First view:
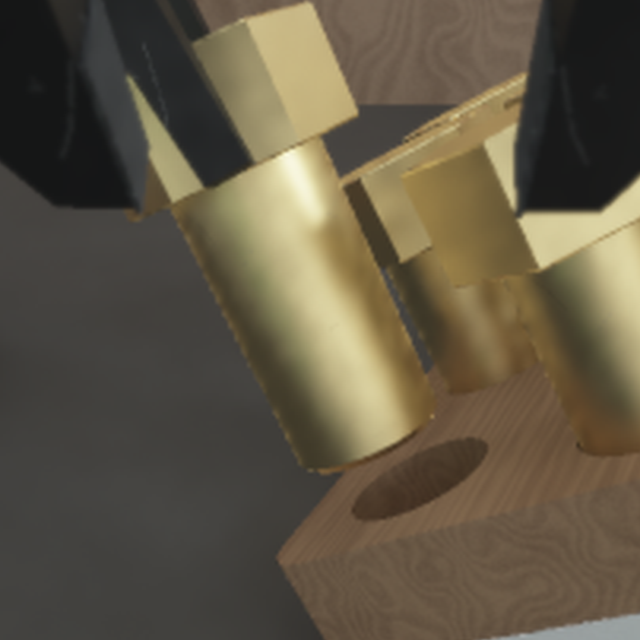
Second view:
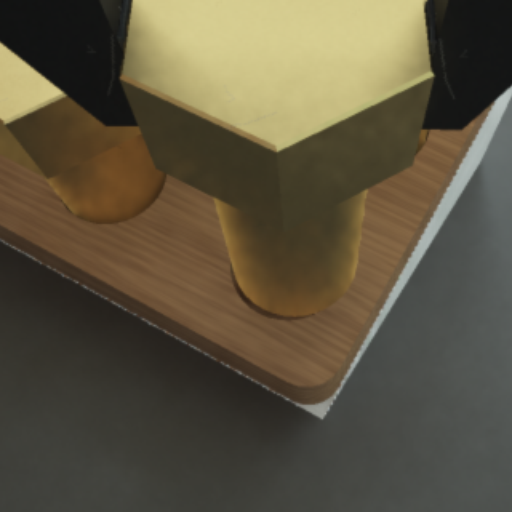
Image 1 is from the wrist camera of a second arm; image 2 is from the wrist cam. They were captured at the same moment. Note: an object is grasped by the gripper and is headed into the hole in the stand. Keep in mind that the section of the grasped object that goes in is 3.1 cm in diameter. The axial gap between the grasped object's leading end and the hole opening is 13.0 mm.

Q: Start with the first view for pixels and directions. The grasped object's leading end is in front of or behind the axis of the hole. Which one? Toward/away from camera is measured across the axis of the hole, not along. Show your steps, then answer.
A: The first view: tip at (371, 439), hole at (419, 477)
The second view: tip at (295, 262), hole at (288, 265)
Let g be the gap along the axis, d the offset away from the first view's camera, and s the offset to the right in the first view
s ≈ -4.9 mm
In the first view it looks 11.6 mm out along the axis: 0.95 g + 0.33 d = 11.6
In the second view it looks 1.8 mm across the axis (right is positive): -1.0 d + 0.06 s = 1.8
Solving: g = 12.9 mm, d = -2.1 mm
Answer: in front
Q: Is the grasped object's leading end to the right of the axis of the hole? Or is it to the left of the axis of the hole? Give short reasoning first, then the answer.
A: Tip at (371, 439), hole at (419, 477)
Gap along the axis ≈ 13.0 mm
Pushed straight in, it lands at (400, 491)
Its miss has a component of 23.2 px to the left
Scale that way ≈ 4.76 px/mm
Offset = 23.2 / 4.76 = 4.9 mm
Answer: left
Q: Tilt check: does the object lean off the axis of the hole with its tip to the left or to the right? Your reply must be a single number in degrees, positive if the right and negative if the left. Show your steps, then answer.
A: Tip at (371, 439)
50 mm back along its center line: (263, 210)
If it were straight, that would be at (251, 216)
The difference has a component of 13.2 px to the right
At about 5.26 px/mm, that's 13.2 / 5.26 = 2.5 mm
Its rear end leans asin(2.5 / 50) = 3° that way, so its tip points to the left
Answer: -3
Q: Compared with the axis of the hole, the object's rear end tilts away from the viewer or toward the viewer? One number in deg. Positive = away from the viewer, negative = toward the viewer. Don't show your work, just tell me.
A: -1
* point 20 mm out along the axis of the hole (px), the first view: (375, 396)
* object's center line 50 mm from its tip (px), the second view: (286, 139)
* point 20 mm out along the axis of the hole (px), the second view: (284, 233)
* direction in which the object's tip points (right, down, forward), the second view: [-0.01, 0.40, 0.91]
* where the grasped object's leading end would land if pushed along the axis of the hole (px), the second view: (297, 281)
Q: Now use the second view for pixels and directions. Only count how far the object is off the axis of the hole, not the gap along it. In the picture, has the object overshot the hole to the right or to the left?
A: It has overshot to the right.
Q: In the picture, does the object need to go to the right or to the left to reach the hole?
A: It needs to go to the left.
